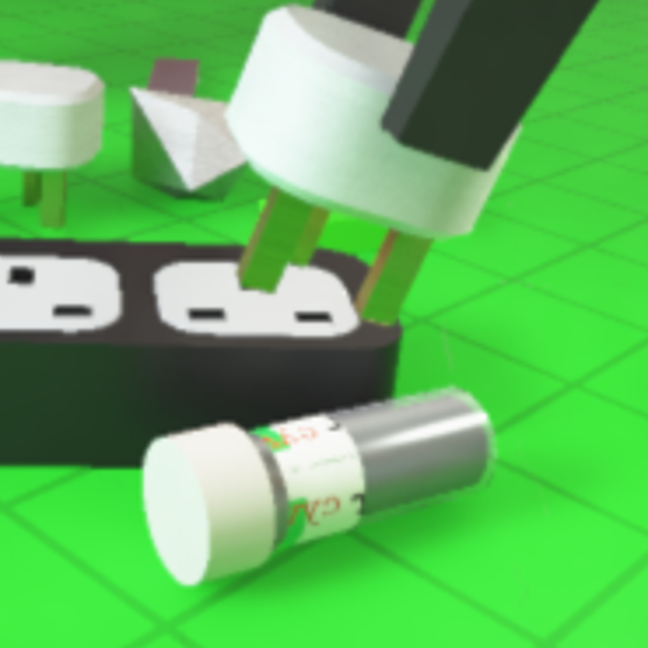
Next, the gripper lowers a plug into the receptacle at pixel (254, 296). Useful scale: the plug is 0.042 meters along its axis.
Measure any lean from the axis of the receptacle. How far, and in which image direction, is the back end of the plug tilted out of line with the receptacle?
17° to the right
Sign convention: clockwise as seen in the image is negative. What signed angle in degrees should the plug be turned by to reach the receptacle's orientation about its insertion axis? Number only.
-6
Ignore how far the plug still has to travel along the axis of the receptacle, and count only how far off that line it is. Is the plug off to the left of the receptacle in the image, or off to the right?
It's off to the right.
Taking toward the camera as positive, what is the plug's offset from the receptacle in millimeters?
42.8 mm
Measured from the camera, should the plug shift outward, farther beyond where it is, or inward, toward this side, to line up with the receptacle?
Outward
